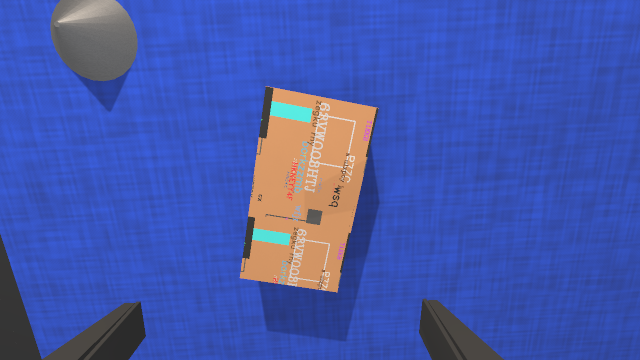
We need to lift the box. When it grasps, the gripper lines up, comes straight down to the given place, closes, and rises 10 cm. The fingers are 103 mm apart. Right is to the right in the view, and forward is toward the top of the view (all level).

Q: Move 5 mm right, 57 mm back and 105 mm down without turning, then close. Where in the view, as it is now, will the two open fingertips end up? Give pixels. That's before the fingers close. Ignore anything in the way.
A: [238, 285] and [371, 285]

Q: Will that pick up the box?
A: No
